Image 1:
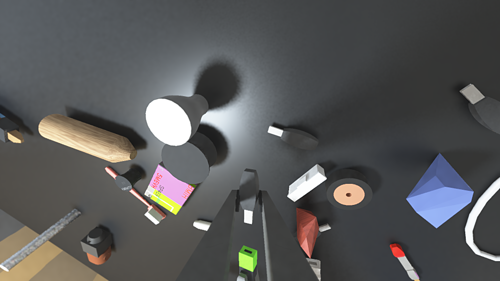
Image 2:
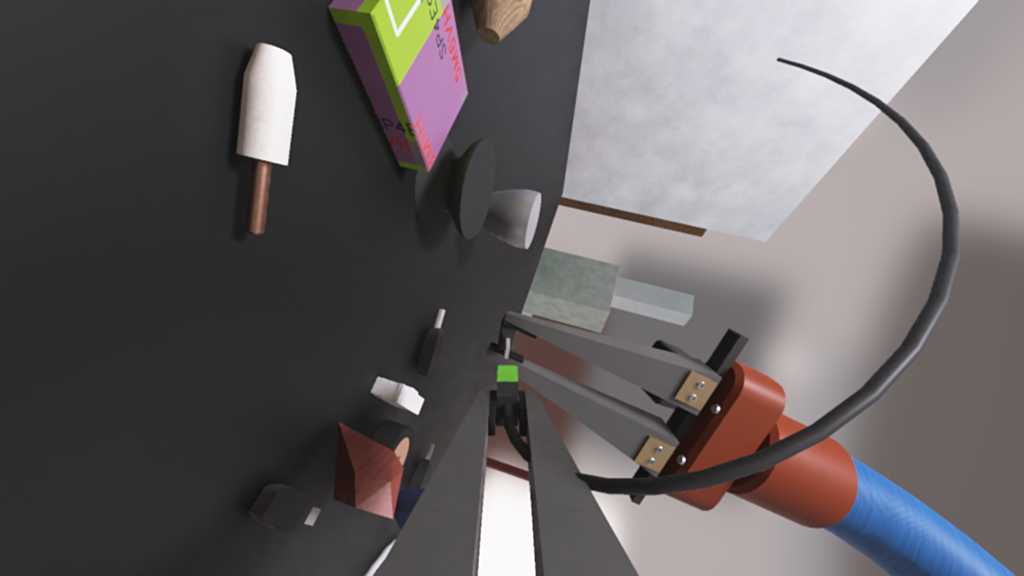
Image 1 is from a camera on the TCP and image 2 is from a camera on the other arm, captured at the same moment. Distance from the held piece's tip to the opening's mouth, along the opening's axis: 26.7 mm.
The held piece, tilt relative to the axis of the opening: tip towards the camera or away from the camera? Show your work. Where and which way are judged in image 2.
Tip at [507, 352]
30 mm back along its center line: [507, 332]
If it were straight, that would be at [507, 330]
The difference has a component of 1.5 px away from the camera
At about 1.68 px/mm, that's 1.5 / 1.68 = 0.9 mm
Its rear end leans asin(0.9 / 30) = 2° that way, so its tip points towards the camera
Answer: Towards
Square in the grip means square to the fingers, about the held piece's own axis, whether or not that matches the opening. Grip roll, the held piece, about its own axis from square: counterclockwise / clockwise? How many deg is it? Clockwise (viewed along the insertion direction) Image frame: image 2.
17 degrees clockwise
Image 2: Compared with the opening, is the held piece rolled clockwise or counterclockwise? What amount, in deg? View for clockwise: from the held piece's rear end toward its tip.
8 degrees counterclockwise
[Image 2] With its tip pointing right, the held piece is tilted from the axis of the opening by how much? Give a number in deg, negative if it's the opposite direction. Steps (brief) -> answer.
Tip at [507, 352]
30 mm back along its center line: [507, 332]
If it were straight, that would be at [507, 330]
The difference has a component of 0.1 px right
At about 1.79 px/mm, that's 0.1 / 1.79 = 0.1 mm
Its rear end leans asin(0.1 / 30) = 0° that way
Answer: 0
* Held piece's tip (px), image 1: [248, 222]
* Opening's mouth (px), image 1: [248, 251]
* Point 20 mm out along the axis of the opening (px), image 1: [248, 230]
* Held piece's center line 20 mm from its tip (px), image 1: [249, 199]
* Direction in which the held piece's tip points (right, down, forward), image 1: [-0.03, 0.97, 0.25]
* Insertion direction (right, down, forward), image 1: [0.00, 0.97, 0.24]
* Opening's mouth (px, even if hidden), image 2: [507, 379]
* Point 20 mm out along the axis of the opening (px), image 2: [507, 358]
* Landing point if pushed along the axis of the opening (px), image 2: [507, 379]
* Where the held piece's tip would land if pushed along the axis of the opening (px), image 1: [248, 251]
